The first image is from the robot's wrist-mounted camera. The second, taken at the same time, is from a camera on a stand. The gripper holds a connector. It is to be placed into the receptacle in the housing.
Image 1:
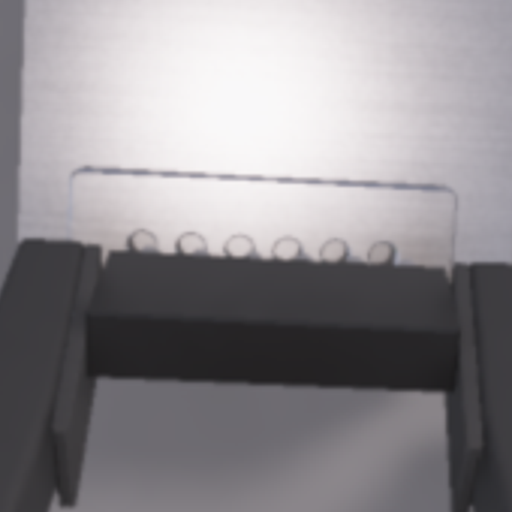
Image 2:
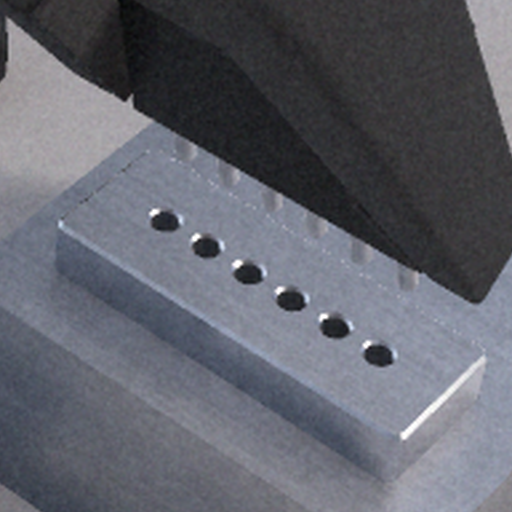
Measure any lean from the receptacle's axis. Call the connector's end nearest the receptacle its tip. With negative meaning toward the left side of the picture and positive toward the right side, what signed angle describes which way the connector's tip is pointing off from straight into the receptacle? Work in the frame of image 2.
+8°
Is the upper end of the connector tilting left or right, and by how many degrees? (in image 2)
Left, 8 degrees
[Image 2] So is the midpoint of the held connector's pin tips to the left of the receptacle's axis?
No
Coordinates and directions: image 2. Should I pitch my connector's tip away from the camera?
No.
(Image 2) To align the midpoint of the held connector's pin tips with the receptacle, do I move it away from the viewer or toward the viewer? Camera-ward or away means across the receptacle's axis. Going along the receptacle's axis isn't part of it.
Away
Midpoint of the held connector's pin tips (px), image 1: [279, 261]
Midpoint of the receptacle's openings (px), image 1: [263, 251]
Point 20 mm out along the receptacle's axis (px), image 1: [266, 271]
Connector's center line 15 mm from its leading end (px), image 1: [276, 316]
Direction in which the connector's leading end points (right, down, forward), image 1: [-0.08, -0.34, 0.94]
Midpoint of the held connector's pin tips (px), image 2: [294, 216]
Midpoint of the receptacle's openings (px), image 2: [270, 285]
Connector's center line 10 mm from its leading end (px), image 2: [289, 150]
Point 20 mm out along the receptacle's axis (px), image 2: [295, 128]
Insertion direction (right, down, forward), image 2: [-0.08, 0.73, 0.68]
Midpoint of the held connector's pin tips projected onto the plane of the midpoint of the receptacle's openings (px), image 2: [281, 292]
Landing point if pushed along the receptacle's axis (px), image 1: [276, 252]
